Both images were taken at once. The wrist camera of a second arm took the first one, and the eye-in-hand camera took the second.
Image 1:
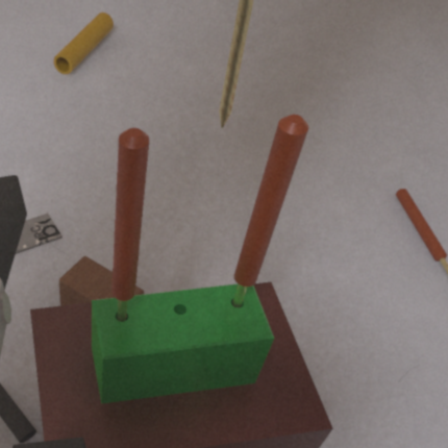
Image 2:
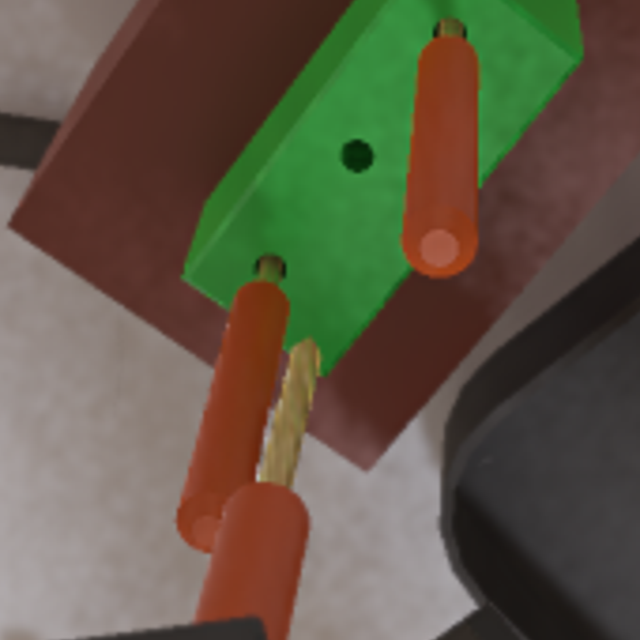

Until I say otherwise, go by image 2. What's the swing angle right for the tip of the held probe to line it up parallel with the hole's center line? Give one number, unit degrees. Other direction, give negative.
-1
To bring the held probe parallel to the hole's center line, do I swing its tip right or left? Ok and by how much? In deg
left, 1°
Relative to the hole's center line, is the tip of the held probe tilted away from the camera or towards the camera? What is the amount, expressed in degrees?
away, 1°
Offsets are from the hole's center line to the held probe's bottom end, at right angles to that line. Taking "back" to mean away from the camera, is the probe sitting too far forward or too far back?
too far forward
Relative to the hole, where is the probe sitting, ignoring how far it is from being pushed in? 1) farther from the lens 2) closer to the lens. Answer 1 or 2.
2
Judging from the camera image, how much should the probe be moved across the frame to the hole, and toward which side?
1.9 mm toward the right
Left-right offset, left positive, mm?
1.9 mm
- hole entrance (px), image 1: (180, 309)
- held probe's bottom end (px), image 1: (222, 127)
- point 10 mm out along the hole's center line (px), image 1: (183, 291)
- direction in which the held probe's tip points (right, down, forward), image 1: [-0.01, 0.62, 0.78]
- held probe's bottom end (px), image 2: (310, 338)
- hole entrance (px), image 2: (357, 156)
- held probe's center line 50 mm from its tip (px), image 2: (253, 576)
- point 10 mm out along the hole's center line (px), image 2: (353, 181)
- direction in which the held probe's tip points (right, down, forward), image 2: [0.04, -0.54, 0.84]
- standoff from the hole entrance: 71.2 mm
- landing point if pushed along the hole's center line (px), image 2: (348, 120)
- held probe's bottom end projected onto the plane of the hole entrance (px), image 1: (186, 299)
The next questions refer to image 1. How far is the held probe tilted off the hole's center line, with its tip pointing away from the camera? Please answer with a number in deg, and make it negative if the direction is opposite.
-1
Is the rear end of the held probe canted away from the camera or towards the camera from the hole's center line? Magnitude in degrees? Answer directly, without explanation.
away, 1°
